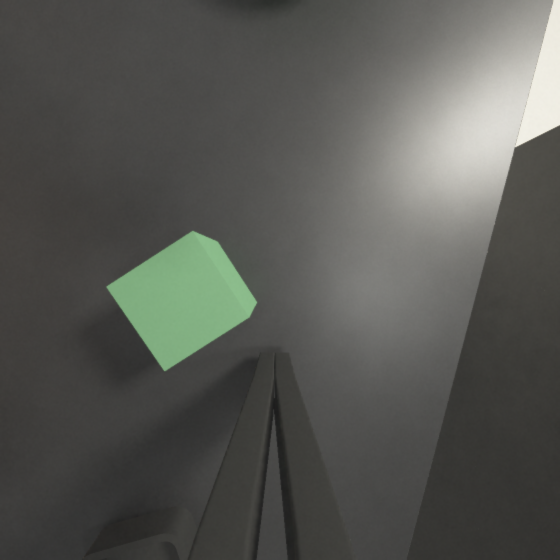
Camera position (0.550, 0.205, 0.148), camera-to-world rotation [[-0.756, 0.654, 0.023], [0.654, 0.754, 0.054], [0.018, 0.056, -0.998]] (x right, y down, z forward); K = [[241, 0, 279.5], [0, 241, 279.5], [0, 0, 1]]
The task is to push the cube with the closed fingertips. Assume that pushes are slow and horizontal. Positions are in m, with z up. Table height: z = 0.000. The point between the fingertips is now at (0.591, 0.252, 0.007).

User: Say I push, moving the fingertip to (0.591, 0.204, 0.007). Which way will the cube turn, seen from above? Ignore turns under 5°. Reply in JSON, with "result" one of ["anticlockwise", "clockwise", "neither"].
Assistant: {"result": "neither"}

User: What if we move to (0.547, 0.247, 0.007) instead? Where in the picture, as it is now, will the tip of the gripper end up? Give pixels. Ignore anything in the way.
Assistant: (325, 315)
